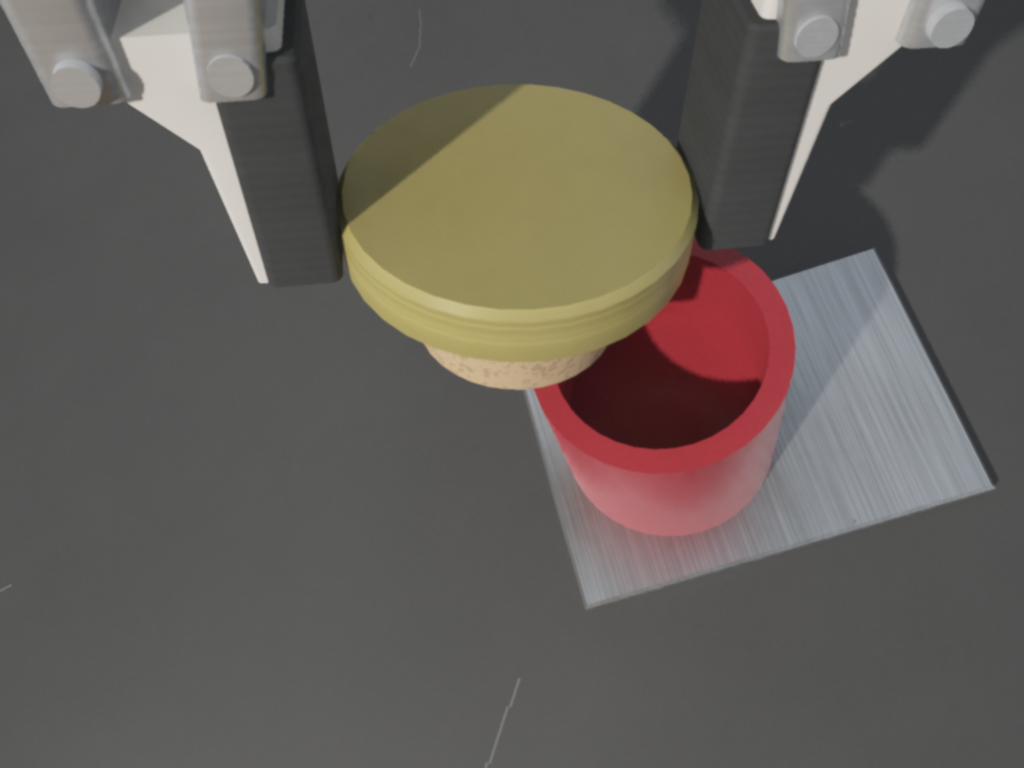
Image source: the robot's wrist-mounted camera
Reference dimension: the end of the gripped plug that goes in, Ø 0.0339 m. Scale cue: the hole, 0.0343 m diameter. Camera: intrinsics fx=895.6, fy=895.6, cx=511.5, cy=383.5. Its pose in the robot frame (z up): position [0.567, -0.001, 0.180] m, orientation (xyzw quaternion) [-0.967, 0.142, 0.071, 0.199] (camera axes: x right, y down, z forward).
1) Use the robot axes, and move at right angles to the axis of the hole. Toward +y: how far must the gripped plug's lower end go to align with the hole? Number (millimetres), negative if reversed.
-7.4
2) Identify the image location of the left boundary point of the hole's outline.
(554, 375)
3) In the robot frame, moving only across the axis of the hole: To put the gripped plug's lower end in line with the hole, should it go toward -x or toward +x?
+x
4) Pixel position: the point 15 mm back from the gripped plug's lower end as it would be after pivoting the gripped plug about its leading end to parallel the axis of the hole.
(495, 263)
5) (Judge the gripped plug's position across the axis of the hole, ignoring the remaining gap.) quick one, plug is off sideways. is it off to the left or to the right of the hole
to the left
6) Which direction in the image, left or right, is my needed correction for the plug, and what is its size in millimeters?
Right, 19.7 mm
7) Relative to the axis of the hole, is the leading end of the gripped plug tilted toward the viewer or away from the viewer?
Toward
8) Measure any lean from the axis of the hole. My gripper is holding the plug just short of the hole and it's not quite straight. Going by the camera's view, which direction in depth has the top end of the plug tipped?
Away from the camera
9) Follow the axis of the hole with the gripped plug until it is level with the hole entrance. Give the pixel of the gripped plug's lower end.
(529, 343)
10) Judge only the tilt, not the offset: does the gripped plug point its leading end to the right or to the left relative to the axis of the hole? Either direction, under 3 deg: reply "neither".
Left
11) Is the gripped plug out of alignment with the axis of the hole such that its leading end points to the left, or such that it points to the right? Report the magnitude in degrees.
14 deg left
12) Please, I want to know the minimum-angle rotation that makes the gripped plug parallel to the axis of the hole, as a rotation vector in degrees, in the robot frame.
[14, -15, 0]
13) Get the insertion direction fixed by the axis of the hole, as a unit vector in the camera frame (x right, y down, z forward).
[0.19, 0.36, 0.91]
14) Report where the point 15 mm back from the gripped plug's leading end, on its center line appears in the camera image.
(516, 237)
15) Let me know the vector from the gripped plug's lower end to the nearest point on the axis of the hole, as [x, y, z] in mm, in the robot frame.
[19.4, -7.4, 0.0]
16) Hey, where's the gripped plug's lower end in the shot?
(515, 311)
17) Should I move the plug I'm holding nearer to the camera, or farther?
I should move it nearer.
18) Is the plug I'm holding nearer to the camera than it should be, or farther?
It's farther than it should be.
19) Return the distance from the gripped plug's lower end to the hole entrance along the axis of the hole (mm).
12.0
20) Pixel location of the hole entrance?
(657, 346)
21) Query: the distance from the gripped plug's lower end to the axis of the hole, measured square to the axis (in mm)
20.8
